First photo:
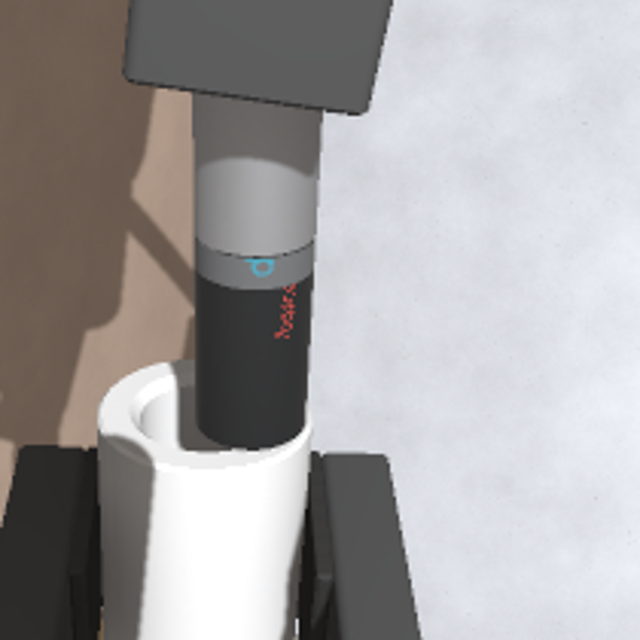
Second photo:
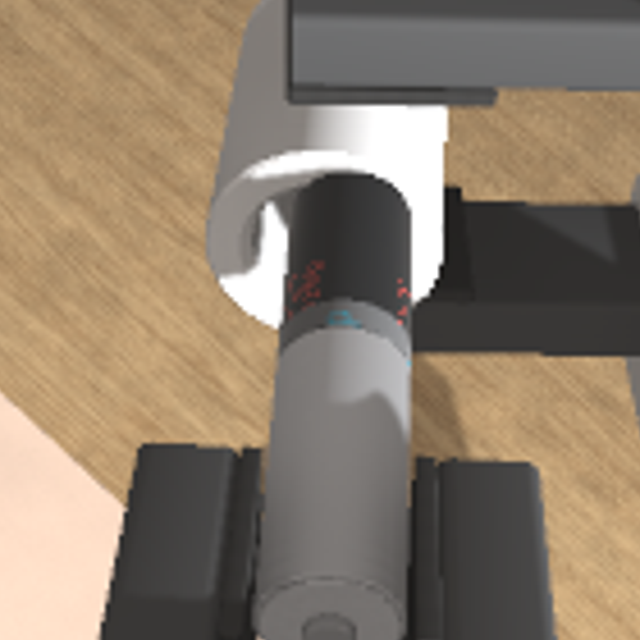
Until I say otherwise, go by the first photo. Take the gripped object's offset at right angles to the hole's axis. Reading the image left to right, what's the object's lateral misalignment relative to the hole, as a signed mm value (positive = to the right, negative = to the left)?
+4.4 mm
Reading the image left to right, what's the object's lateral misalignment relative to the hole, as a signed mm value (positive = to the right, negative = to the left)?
+4.4 mm
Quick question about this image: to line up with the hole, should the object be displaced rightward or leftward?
It should be displaced leftward.
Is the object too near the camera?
Yes
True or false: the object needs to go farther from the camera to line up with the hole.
True
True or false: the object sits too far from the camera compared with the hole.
False
